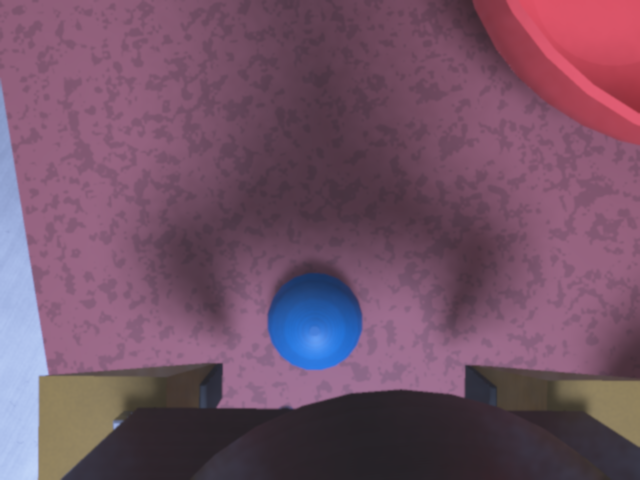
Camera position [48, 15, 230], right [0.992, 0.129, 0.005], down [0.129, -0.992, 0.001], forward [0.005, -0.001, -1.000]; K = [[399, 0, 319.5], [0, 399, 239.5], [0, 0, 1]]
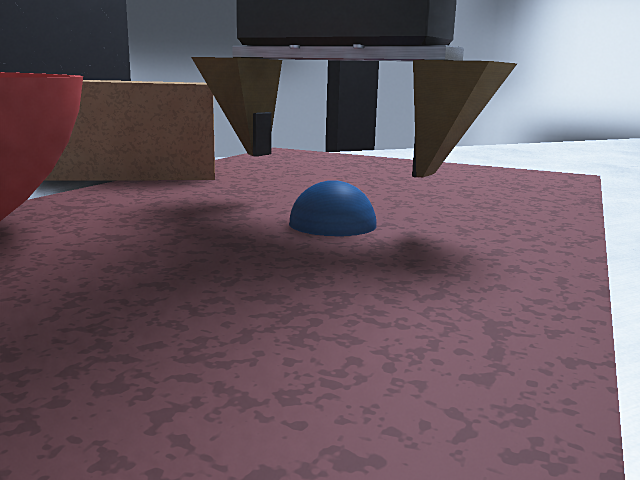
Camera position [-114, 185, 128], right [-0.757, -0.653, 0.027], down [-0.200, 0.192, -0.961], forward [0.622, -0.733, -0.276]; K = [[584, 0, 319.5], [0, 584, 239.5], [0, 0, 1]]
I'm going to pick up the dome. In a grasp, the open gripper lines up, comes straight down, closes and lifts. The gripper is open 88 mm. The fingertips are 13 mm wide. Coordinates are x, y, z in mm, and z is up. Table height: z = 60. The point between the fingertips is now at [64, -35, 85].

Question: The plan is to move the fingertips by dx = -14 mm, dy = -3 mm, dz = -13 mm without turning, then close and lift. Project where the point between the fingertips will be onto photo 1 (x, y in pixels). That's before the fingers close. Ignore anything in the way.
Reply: [305, 372]

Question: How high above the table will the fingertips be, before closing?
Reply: 12 mm

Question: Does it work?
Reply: No.

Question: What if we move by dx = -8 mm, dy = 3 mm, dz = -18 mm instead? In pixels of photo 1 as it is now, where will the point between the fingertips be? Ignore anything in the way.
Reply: [323, 354]
